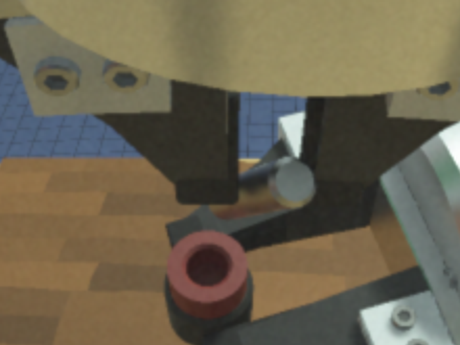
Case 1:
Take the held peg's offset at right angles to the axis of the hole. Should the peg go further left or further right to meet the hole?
left
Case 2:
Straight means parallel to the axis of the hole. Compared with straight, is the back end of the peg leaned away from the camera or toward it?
Toward the camera
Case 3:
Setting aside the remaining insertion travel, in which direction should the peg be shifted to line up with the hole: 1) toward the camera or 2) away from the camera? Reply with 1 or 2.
1
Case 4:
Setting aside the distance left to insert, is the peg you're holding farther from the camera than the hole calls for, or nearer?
Farther
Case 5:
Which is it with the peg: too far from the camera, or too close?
Too far from the camera, 3.9 mm.
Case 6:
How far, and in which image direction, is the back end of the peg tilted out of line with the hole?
17° to the right
